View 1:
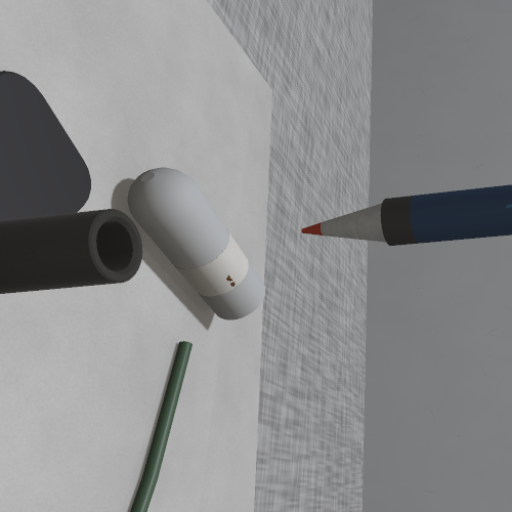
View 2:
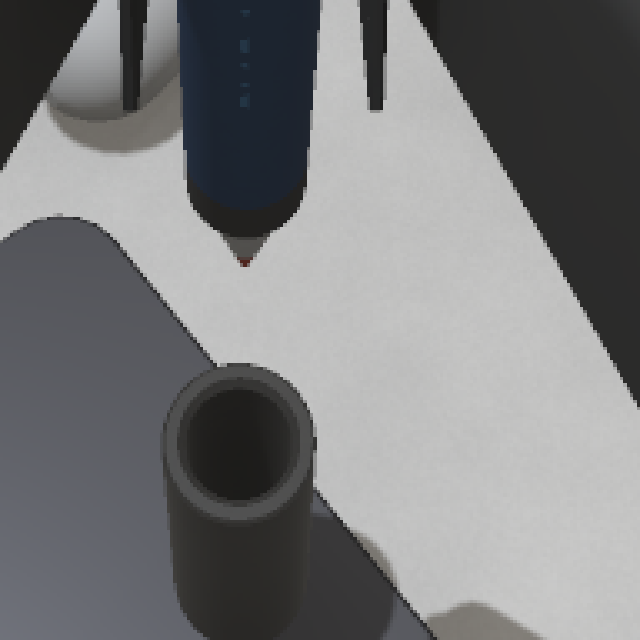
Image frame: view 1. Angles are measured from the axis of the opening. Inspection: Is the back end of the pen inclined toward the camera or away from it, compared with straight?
The back end is inclined 6.1° toward the camera.
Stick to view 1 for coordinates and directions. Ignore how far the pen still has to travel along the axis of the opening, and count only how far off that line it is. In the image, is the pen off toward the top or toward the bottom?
Bottom
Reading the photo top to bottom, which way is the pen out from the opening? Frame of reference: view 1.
Toward the bottom
